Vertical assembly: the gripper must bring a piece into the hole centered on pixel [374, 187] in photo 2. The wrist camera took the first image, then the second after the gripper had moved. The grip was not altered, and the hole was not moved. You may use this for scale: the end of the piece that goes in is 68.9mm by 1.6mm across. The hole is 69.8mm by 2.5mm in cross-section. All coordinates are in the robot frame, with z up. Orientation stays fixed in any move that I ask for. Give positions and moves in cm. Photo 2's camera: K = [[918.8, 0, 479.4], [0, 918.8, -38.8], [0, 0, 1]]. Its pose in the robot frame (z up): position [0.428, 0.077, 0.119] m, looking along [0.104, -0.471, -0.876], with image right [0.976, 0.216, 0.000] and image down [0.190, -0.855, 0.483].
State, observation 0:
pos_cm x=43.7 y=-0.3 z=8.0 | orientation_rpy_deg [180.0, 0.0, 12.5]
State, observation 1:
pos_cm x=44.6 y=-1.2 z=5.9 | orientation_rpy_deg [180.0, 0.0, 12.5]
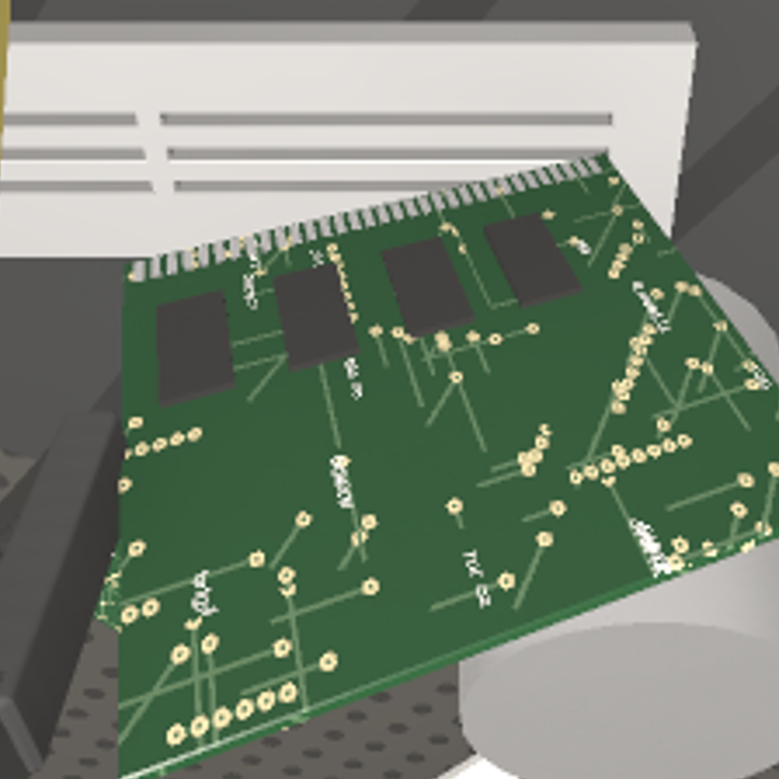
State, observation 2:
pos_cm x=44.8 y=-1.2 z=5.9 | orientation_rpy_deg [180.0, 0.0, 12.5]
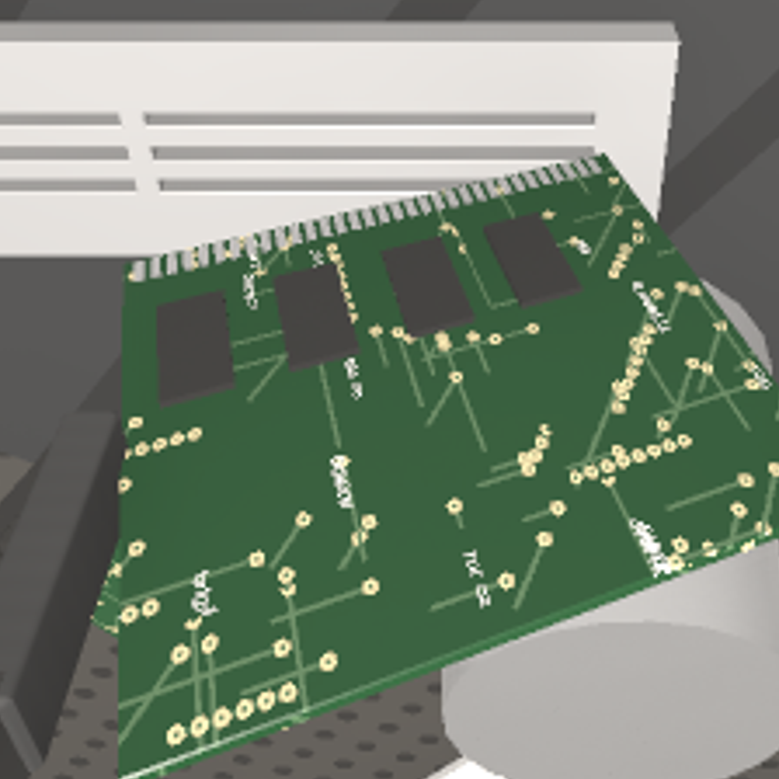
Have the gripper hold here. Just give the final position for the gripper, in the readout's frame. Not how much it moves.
x=44.8 y=-1.2 z=5.9

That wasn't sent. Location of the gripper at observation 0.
x=43.7 y=-0.3 z=8.0

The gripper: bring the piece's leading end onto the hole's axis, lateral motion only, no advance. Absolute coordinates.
x=44.7 y=-2.3 z=5.9
